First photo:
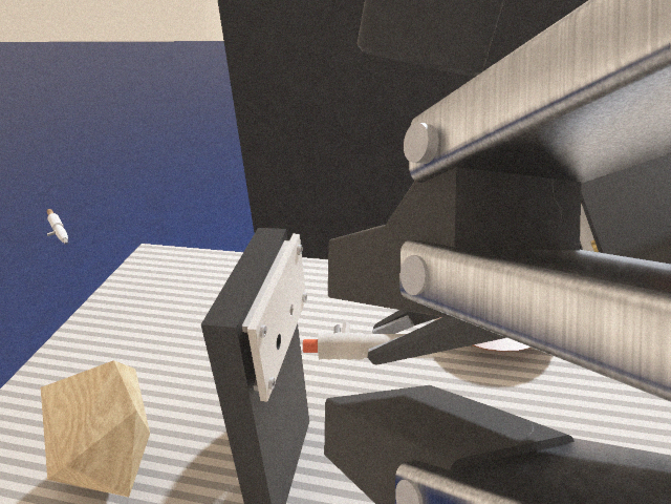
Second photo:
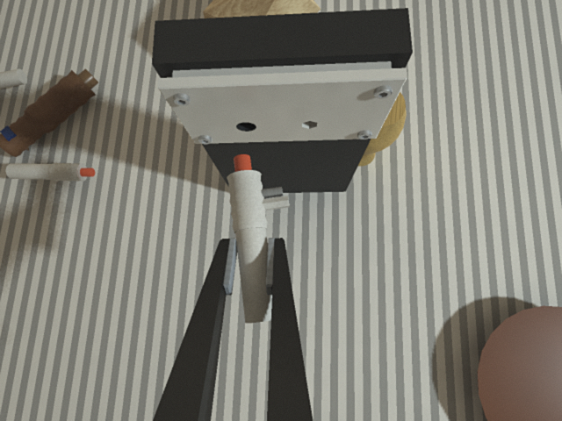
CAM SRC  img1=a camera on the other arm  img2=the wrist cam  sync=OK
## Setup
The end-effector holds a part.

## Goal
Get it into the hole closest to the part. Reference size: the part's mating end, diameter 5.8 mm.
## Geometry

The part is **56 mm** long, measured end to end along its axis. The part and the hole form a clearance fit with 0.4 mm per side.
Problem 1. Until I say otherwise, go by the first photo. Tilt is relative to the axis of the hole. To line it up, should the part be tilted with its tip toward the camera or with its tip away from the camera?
Tilt it 5° with its tip away from the camera.

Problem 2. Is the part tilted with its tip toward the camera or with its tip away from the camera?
It's tilted 5° with its tip toward the camera.

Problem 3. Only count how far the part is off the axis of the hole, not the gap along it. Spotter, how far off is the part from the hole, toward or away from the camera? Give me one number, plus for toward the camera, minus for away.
+1 mm

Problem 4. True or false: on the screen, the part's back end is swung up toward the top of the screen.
True

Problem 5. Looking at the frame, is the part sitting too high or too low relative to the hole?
Too low

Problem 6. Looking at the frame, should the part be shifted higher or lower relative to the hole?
Higher

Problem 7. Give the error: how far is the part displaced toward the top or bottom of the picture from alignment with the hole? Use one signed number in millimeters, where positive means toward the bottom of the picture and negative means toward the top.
+1 mm
